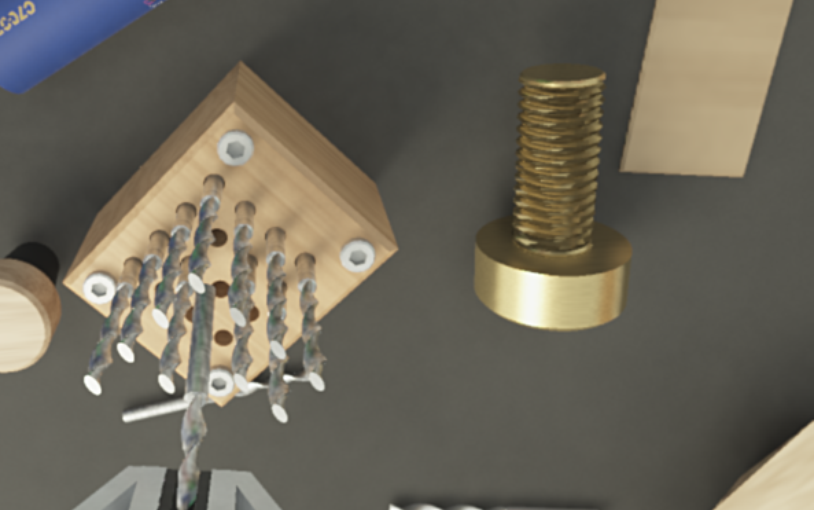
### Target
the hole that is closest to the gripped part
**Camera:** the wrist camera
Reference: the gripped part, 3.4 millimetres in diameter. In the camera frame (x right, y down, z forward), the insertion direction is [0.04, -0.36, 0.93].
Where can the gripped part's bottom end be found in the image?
(205, 289)
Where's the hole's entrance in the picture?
(217, 237)
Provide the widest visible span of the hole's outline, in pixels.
21 px
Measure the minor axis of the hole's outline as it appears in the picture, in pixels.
19 px
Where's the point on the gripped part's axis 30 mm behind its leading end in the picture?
(192, 448)
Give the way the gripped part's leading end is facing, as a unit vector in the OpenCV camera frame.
[0.03, -0.58, 0.81]
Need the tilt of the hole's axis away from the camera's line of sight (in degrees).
26 degrees
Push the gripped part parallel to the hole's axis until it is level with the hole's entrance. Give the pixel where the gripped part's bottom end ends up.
(213, 238)
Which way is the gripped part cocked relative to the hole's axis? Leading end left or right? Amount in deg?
left, 3 degrees
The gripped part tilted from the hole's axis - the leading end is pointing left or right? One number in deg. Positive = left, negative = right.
+3
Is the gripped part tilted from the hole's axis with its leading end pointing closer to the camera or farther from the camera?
closer
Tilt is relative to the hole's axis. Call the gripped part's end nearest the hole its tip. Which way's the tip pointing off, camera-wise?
Toward the camera.
